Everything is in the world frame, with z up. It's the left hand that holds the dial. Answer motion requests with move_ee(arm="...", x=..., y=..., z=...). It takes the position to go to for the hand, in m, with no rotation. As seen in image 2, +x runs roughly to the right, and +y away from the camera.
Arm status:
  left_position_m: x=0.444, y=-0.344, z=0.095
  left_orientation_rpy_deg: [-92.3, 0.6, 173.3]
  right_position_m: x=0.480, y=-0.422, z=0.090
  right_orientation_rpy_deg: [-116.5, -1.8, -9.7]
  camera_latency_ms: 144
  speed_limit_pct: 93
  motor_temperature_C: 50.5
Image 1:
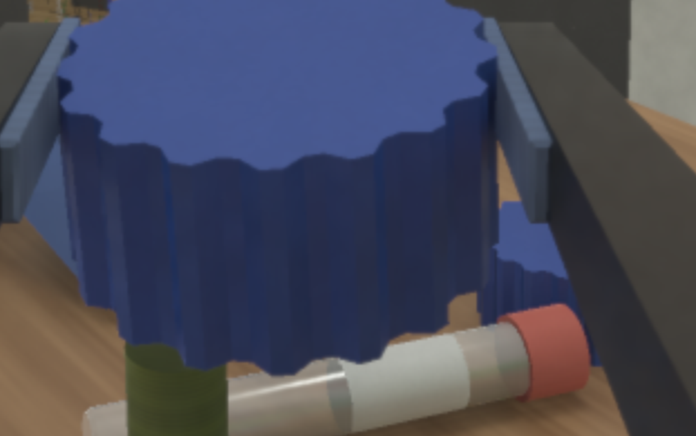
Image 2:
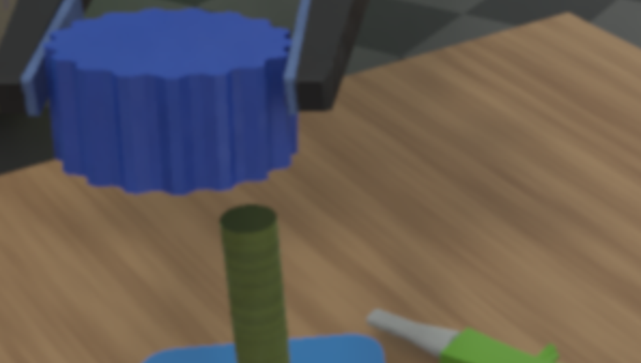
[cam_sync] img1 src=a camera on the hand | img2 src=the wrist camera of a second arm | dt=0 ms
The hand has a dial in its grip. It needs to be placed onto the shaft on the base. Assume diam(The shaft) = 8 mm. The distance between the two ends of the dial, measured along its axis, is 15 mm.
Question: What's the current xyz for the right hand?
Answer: x=0.480, y=-0.422, z=0.090
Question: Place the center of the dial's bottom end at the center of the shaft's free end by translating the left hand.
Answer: move_ee(arm="left", x=0.452, y=-0.347, z=0.085)
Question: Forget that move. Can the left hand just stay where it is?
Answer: move_ee(arm="left", x=0.444, y=-0.344, z=0.095)
